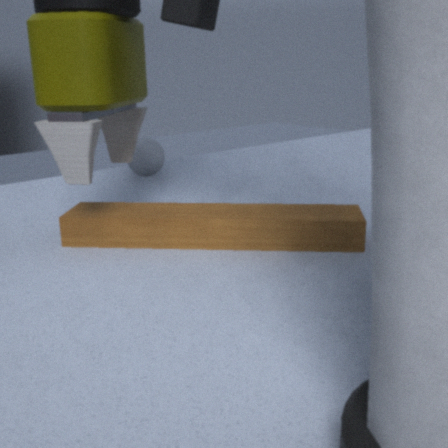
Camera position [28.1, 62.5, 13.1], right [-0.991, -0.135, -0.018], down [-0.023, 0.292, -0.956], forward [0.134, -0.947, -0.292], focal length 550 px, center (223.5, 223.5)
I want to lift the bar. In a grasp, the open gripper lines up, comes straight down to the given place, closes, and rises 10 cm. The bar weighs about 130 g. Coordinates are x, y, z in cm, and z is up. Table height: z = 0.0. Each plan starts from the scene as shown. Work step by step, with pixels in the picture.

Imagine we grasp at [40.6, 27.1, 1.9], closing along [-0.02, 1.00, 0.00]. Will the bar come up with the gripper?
Open fingertips: [100, 242] and [132, 211]
Their height above the table: 1.9 cm
Way in: a finger hits the bar at [140, 207].
Answer: No.

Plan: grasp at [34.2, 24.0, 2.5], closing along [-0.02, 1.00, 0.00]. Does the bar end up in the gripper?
Open fingertips: [207, 222] and [220, 195]
Their height above the table: 2.5 cm
Way in: clear.
Between the pads: nothing. They close 0.2 cm short of it.
Answer: No

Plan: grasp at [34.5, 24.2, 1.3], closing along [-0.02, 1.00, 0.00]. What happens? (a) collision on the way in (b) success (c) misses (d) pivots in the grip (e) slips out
Open fingertips: [203, 240] and [217, 210]
Their height above the table: 1.3 cm
Way in: clear.
The fingers overlap it by 1.0 cm from their tips.
Width at the pads: 4.4 cm
Once gripped, the pads press on it head-on.
Weight: about 130 g
Center of mass: [212, 225], 0.1 cm horizontally from the middle of where it's gripped
The pads can hold that.
Answer: b

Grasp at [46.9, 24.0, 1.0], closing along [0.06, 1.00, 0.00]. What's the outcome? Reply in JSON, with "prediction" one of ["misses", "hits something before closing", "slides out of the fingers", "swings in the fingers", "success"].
Open fingertips: [26, 237] and [73, 210]
Their height above the table: 1.0 cm
Way in: clear.
Between the pads: nothing. They close 0.8 cm to the side of it.
Answer: {"prediction": "misses"}
